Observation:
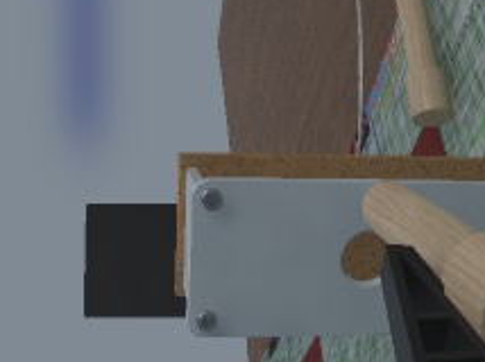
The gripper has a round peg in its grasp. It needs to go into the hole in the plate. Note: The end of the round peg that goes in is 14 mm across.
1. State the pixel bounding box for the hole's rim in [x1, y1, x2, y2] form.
[343, 233, 392, 283]

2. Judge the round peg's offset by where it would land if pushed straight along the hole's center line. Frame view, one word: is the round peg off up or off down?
up

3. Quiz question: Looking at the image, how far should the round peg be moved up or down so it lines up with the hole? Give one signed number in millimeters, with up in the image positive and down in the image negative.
-18.7 mm

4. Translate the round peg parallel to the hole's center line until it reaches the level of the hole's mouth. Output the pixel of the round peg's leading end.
(370, 193)

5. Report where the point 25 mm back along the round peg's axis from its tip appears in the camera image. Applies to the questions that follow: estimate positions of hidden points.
(416, 227)

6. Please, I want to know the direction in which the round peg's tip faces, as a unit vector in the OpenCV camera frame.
[0.14, -0.21, 0.97]

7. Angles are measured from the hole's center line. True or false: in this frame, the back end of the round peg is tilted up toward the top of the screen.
True

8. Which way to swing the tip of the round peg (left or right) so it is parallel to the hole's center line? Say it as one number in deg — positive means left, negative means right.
+3

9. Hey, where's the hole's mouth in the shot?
(368, 258)

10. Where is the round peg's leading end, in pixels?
(387, 206)

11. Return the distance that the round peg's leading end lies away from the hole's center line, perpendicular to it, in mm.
18.8
